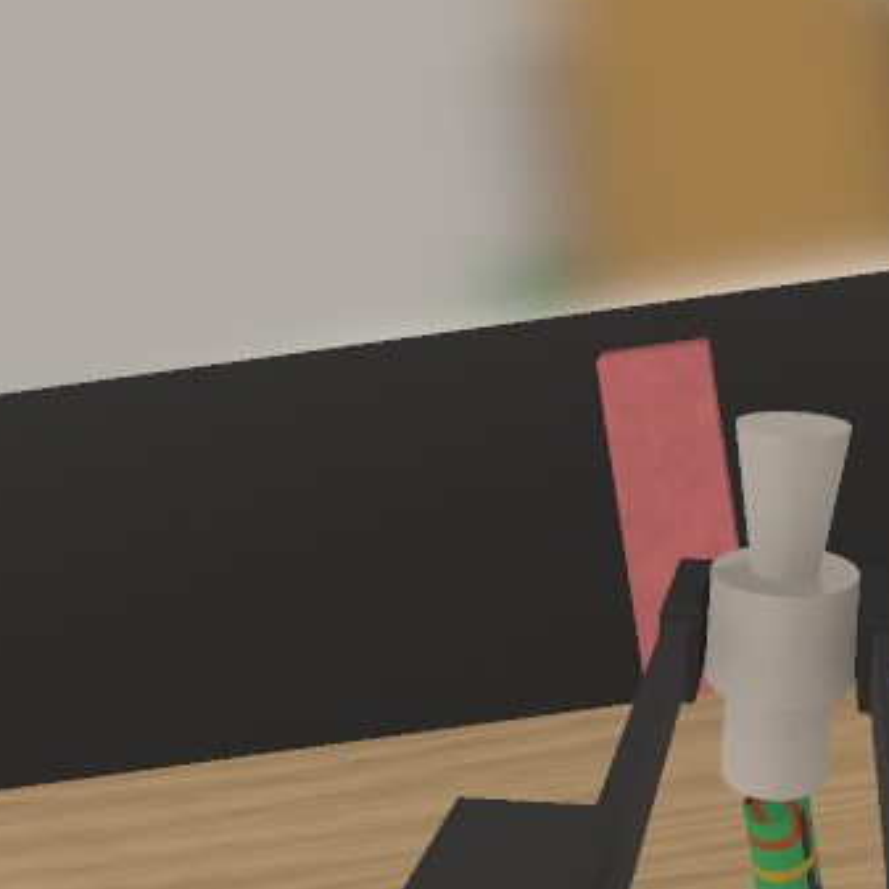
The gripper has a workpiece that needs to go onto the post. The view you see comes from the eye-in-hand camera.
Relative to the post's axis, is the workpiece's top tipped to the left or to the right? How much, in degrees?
right, 12.1 deg

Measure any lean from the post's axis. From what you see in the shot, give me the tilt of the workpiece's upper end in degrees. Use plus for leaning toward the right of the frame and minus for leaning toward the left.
12.1°

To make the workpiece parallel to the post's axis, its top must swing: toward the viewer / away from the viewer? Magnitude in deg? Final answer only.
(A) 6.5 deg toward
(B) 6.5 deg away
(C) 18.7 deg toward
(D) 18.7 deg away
A

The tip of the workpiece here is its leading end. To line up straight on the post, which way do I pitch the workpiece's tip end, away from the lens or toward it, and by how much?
Away from the lens, 6.5°

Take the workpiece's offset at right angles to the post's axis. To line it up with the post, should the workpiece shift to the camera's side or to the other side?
the camera's side

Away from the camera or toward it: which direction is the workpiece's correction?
Toward the camera.

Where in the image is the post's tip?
(776, 800)

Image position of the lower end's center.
(774, 772)

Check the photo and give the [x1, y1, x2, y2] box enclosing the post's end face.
[743, 778, 808, 824]

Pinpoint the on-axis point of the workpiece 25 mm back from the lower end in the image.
(783, 599)

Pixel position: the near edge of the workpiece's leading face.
(779, 802)

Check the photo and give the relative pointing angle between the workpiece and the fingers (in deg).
90.0 deg

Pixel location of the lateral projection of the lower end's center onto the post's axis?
(773, 781)

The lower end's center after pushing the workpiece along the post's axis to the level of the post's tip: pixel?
(776, 792)
